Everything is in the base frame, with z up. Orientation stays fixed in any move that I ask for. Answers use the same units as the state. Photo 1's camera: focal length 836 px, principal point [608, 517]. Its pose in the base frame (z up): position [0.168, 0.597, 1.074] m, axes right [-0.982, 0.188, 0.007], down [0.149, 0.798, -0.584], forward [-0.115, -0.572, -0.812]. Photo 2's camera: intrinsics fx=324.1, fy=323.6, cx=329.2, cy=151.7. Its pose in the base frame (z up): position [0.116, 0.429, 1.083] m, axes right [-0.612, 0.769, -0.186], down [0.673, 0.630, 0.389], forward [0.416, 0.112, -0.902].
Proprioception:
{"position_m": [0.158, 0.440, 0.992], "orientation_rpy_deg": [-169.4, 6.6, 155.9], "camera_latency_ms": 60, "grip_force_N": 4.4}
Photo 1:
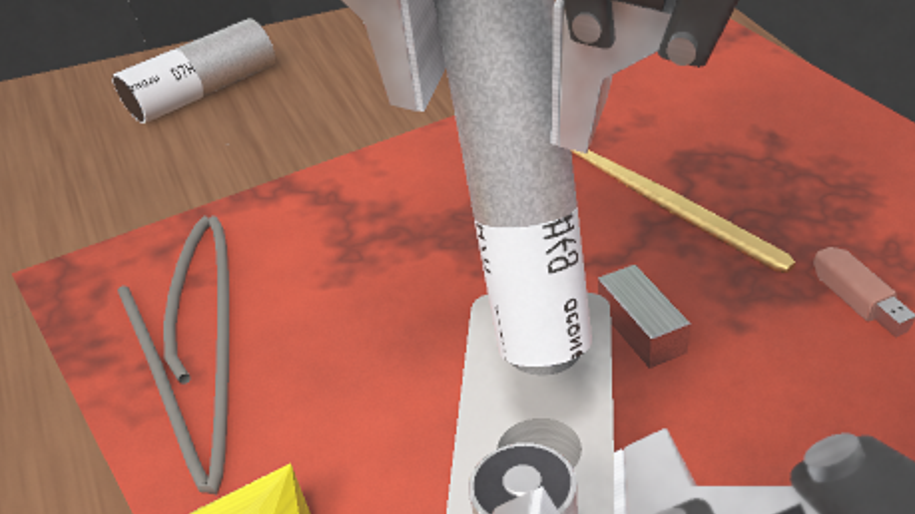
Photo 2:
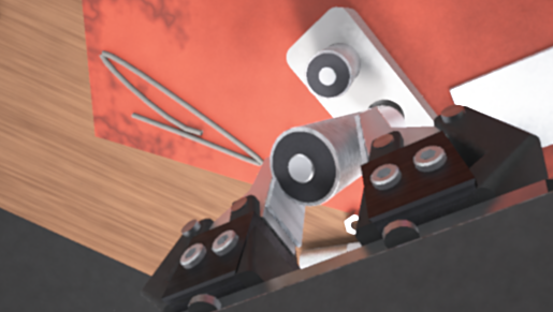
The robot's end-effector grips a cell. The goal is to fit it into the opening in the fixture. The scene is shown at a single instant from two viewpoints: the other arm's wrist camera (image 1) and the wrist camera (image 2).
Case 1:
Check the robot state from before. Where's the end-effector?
[0.158, 0.440, 0.992]
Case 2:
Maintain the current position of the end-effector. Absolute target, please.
[0.158, 0.440, 0.992]
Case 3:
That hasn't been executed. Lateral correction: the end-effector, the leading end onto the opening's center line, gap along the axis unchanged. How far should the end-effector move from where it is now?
[0.004, 0.003, 0.000]
